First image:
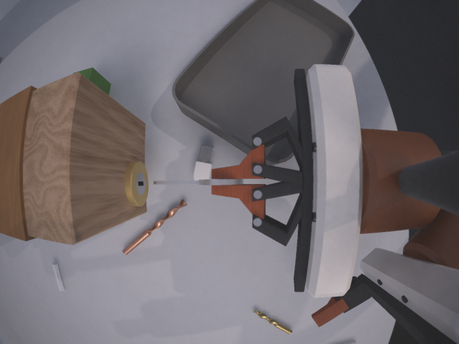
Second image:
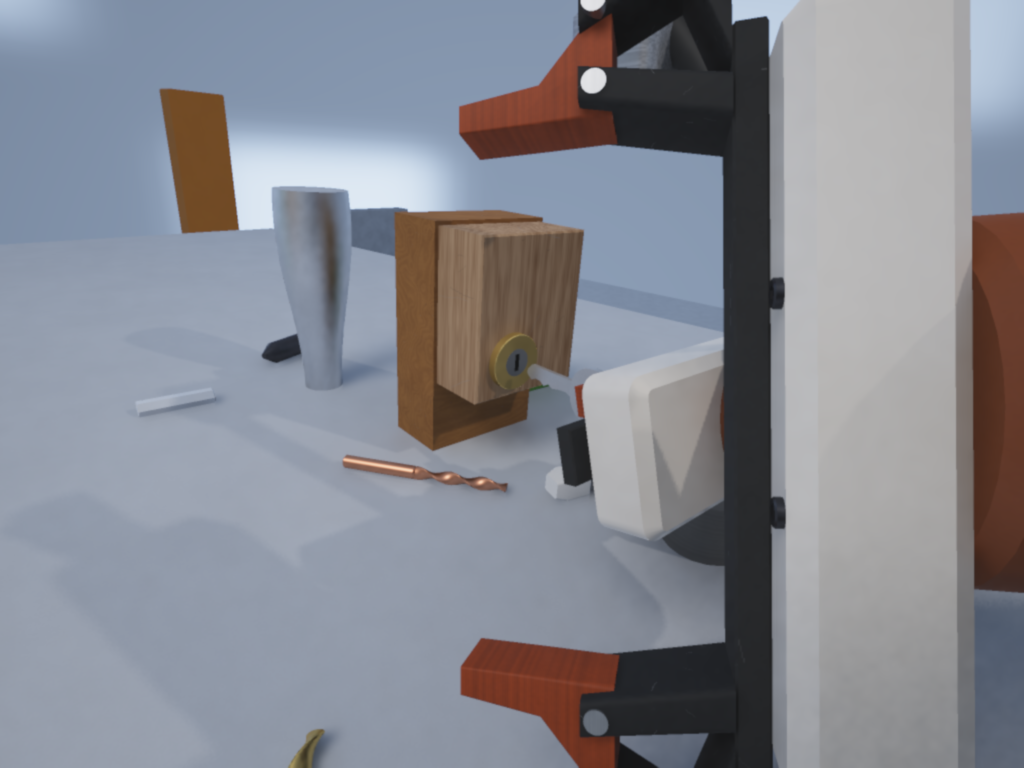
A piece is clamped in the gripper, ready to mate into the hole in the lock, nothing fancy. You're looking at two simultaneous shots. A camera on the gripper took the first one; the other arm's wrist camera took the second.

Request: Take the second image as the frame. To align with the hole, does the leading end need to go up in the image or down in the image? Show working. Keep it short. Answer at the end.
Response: Leading end at (529, 370), hole at (517, 362)
Gap along the axis ≈ 8.7 mm
Pushed straight in, it lands at (517, 365)
Its miss has a component of 2.3 px down in the image
Scale that way ≈ 2.01 px/mm
Offset = 2.3 / 2.01 = 1.1 mm
Answer: Up
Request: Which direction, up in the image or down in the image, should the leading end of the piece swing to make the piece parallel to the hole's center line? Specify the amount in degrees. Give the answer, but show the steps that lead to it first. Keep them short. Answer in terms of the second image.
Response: Leading end at (529, 370)
30 mm back along its center line: (573, 389)
If it were straight, that would be at (574, 390)
The difference has a component of 0.9 px up in the image
At about 2.21 px/mm, that's 0.9 / 2.21 = 0.4 mm
Its rear end leans asin(0.4 / 30) = 1° that way, so its leading end points down in the image
Answer: Up, 1°
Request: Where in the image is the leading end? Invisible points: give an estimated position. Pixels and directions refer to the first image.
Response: (154, 182)
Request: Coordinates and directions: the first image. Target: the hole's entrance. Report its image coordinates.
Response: (140, 183)
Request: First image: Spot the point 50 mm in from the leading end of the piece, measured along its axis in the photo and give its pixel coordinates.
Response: (233, 181)
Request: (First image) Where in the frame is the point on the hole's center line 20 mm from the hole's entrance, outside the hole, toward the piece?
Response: (170, 182)
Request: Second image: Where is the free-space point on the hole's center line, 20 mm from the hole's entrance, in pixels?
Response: (545, 375)
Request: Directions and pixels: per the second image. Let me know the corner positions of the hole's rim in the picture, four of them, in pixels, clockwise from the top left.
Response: (515, 354), (519, 353), (518, 370), (514, 371)
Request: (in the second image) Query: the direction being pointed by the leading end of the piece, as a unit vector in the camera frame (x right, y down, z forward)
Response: [-0.64, -0.30, 0.70]
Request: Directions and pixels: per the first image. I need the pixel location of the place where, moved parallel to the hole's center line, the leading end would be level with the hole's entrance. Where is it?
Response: (141, 183)
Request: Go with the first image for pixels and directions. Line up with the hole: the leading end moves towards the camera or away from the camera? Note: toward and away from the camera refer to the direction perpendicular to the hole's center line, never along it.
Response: Towards
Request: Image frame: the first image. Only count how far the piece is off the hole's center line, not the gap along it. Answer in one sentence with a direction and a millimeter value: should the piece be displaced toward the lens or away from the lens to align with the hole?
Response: It should be displaced 1.5 mm toward the lens.
